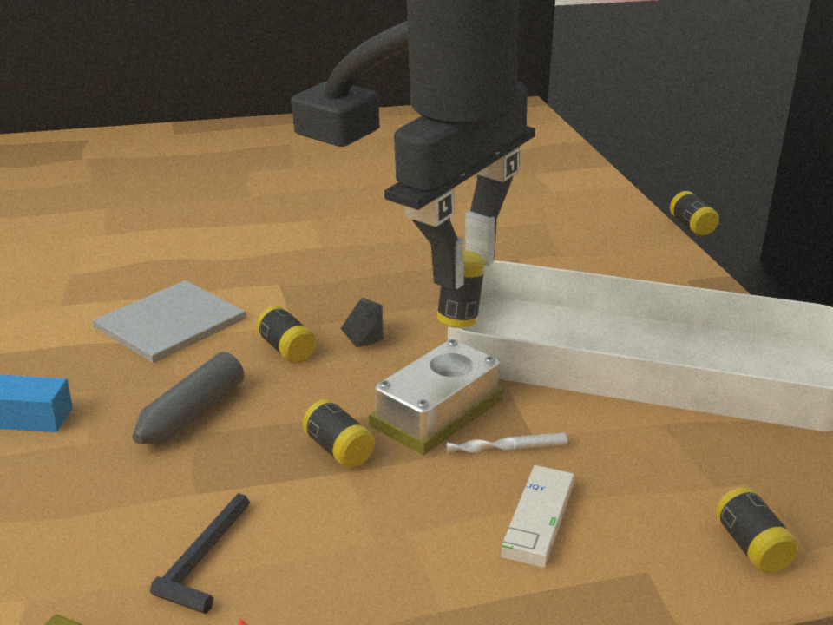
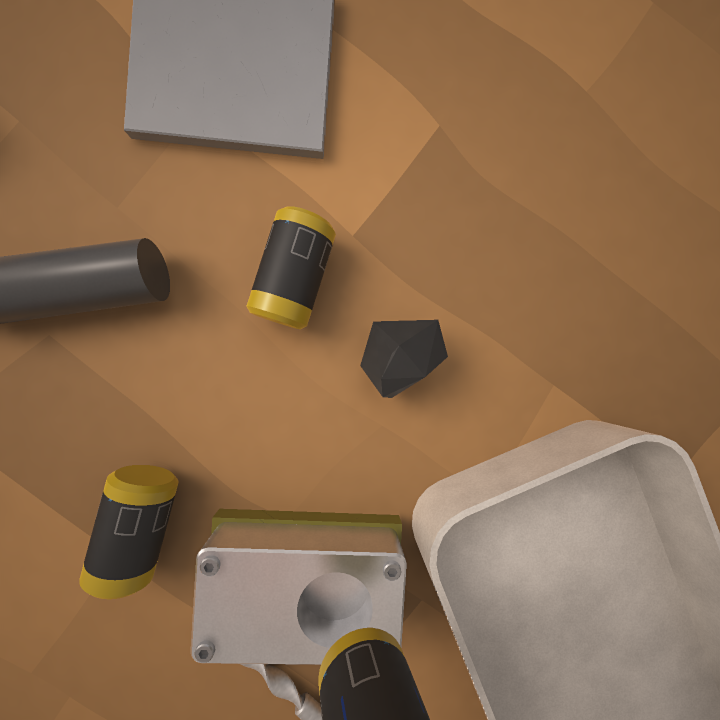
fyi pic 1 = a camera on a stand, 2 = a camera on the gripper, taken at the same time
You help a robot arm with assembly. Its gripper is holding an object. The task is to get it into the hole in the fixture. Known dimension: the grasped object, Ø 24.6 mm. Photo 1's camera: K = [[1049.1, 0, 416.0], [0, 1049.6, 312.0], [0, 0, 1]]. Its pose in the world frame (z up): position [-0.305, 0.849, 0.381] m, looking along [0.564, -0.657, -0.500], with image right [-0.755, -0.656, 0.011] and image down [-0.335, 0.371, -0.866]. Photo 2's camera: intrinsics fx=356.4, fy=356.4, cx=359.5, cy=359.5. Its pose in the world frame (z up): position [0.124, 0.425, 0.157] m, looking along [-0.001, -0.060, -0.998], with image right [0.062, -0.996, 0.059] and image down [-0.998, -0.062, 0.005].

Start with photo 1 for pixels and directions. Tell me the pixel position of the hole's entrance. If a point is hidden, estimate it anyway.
[451, 364]
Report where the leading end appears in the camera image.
[456, 321]
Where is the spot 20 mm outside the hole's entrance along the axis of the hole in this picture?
[452, 337]
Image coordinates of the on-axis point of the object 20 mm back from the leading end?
[460, 291]
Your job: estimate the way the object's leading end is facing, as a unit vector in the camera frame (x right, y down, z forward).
[-0.10, 0.91, 0.39]
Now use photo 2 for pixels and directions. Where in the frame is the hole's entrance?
[335, 610]
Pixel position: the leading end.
[361, 665]
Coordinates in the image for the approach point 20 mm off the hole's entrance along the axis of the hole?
[334, 656]
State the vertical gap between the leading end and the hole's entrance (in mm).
26.7 mm
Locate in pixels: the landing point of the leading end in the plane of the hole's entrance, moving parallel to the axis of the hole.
[356, 601]
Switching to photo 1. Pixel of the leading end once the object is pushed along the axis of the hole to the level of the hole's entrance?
[455, 358]
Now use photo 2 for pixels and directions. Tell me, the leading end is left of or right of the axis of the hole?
right
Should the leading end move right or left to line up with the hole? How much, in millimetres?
left, 7.7 mm
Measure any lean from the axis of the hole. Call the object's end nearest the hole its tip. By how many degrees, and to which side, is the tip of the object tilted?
8.6° to the left
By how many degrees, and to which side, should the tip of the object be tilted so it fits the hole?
8.6° to the right
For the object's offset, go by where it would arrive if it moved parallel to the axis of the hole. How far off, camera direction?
2.5 mm too close to the camera.
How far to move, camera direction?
2.5 mm away from the camera.
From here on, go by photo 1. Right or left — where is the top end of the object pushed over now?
It is pushed over to the right.
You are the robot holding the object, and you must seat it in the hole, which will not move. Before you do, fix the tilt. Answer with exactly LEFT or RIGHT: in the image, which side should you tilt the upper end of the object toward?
LEFT
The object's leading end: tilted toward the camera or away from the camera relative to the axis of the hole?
toward
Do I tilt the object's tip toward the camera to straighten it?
No.
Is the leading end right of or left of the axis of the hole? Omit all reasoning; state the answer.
right
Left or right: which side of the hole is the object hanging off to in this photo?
right
